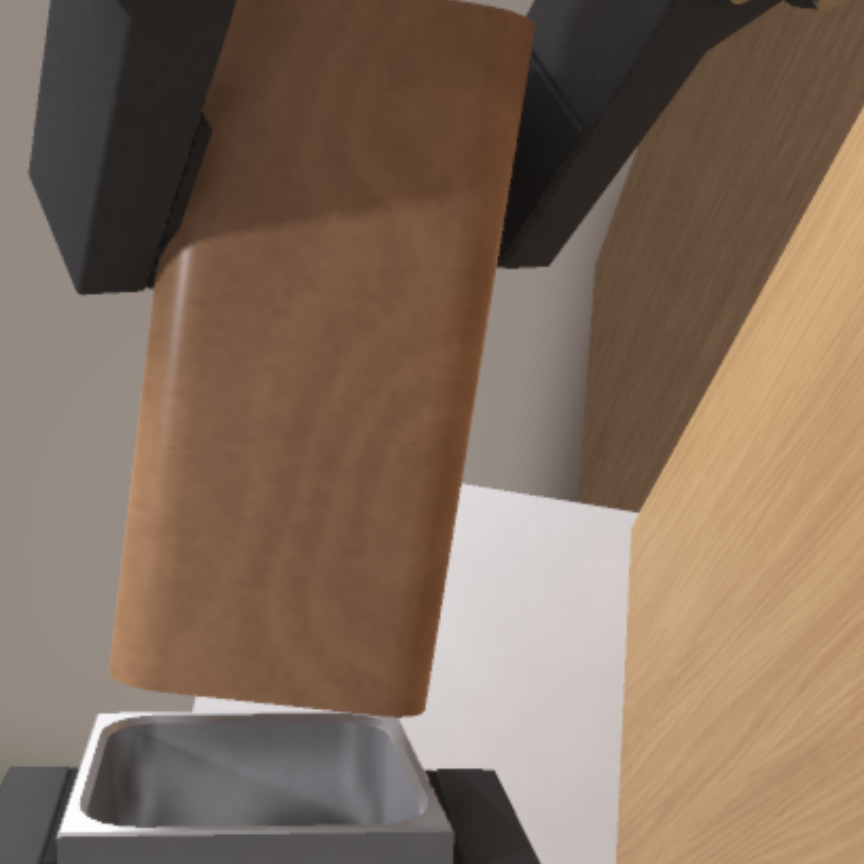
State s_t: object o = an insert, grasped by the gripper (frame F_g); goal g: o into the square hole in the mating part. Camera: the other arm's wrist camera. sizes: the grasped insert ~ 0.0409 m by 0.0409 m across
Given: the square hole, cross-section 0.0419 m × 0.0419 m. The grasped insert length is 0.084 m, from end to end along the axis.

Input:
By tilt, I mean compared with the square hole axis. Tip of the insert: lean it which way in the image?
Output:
Right
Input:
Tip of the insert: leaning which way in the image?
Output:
Left
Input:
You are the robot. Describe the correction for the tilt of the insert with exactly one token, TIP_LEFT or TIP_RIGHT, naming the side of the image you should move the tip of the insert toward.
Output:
TIP_RIGHT
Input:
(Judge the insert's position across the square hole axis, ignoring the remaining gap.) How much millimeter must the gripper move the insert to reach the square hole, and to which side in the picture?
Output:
1.4 mm to the left
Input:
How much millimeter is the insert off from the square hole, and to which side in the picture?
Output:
1.4 mm to the right
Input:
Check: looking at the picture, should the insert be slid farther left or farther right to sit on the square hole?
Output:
Farther left
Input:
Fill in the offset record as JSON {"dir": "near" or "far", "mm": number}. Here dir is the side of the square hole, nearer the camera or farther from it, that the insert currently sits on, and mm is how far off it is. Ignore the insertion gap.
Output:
{"dir": "far", "mm": 4.8}
